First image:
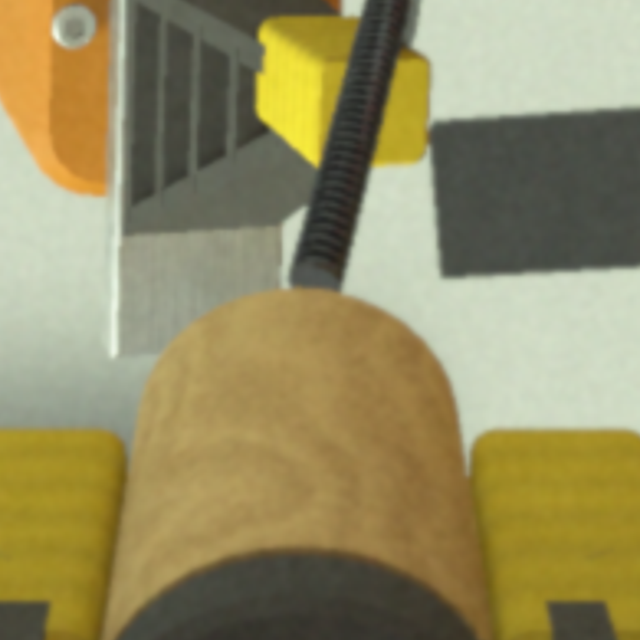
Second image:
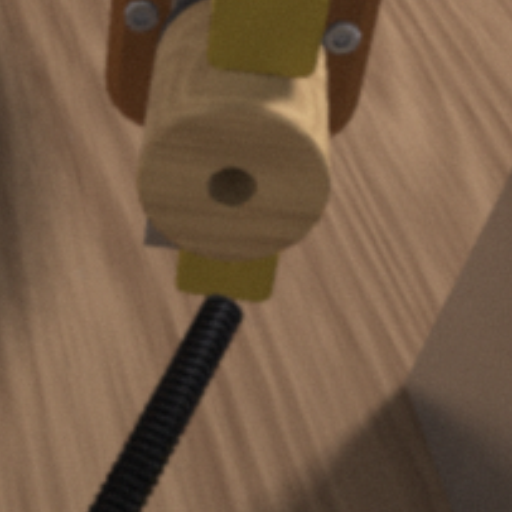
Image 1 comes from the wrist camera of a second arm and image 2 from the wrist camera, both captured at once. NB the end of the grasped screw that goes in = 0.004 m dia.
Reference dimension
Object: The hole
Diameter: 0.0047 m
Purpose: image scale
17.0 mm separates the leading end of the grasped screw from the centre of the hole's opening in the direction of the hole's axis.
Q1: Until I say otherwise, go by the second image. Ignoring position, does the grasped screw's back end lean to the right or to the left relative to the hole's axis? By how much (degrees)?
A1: Left, 19 deg
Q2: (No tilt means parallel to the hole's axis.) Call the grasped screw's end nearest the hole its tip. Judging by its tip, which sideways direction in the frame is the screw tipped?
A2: Right
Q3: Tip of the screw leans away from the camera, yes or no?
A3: No
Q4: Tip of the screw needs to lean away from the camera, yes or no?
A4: Yes
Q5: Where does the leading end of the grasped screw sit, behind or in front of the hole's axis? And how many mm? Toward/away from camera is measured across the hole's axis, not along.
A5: Behind, 1.1 mm
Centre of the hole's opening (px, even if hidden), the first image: (298, 426)
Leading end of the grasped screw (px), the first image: (314, 284)
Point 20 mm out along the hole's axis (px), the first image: (298, 262)
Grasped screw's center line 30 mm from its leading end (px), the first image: (385, 12)
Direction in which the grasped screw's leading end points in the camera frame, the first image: [-0.20, 0.59, -0.78]
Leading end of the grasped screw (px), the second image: (224, 308)
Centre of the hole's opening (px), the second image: (231, 188)
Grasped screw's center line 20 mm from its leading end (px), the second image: (128, 485)
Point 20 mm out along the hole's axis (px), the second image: (223, 321)
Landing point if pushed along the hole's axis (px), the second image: (231, 197)
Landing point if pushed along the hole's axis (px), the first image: (316, 428)
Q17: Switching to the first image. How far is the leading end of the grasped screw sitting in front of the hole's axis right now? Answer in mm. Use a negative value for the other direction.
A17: -0.1
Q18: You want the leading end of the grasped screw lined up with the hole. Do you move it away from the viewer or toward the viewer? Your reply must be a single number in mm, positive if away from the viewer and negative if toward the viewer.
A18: -0.1
